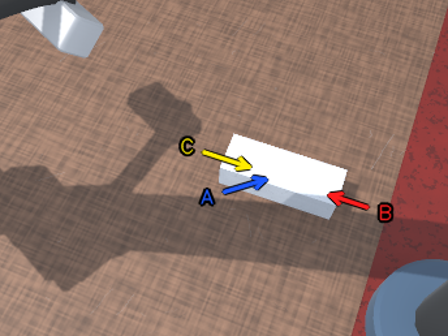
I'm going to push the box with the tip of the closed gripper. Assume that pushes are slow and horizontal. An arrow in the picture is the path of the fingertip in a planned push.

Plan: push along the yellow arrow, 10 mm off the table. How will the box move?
It slides along with almost no turn.
